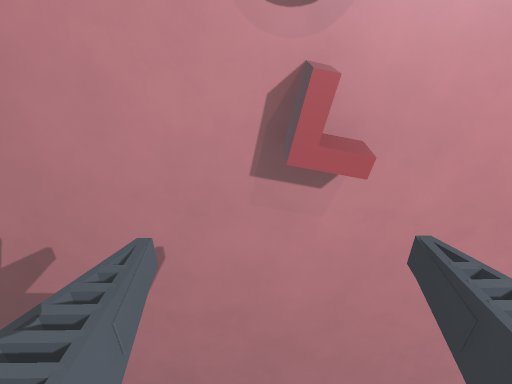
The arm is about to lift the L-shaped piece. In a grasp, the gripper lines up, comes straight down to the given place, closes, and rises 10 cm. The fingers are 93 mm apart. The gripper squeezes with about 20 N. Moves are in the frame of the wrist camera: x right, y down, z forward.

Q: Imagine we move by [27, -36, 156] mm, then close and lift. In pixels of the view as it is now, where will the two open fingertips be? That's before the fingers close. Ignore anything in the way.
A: [245, 175] and [353, 174]

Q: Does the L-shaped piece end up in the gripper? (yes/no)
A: no
